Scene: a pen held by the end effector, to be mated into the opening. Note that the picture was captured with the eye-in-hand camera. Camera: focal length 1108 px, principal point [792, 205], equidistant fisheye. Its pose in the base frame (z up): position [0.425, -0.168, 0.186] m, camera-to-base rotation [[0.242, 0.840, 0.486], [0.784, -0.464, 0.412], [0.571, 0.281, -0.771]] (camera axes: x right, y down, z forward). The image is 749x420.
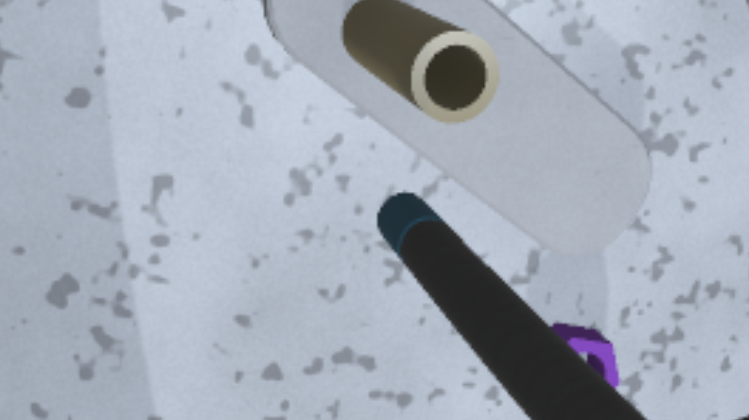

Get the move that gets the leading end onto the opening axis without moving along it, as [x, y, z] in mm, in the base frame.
[-13.7, 14.1, 0.0]
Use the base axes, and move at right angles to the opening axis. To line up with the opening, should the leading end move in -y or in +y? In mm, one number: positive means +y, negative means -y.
14
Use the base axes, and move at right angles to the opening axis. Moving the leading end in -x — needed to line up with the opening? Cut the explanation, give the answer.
Yes
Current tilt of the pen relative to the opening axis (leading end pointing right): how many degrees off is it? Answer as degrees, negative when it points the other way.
1
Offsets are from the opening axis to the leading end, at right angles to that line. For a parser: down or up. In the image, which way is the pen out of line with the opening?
down
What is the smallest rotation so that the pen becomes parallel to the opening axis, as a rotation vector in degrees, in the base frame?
[-1, 1, 0]
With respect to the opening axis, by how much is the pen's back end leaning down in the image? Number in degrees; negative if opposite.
-1
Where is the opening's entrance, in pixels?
[455, 77]
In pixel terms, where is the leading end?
[401, 216]
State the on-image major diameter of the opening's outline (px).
67 px
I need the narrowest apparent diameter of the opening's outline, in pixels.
61 px
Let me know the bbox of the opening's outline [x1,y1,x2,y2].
[424, 44, 486, 110]
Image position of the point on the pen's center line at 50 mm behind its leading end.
[536, 366]
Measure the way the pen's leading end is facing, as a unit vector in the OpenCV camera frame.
[-0.55, -0.27, 0.79]
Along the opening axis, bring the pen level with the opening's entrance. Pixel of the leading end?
[401, 216]
